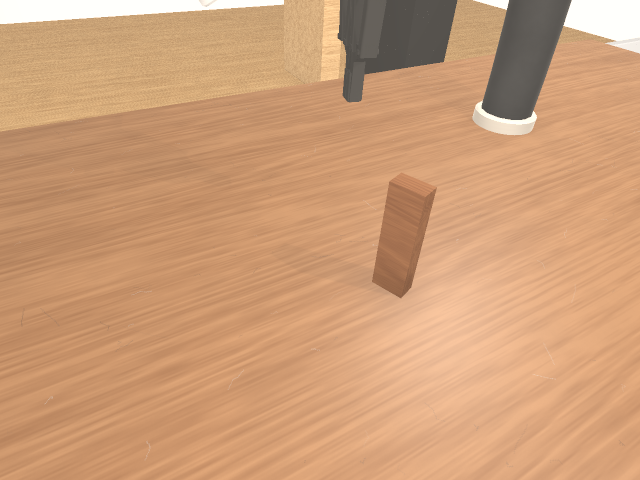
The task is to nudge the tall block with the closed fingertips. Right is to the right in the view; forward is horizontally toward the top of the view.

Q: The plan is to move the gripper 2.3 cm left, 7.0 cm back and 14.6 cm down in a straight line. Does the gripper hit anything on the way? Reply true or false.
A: true
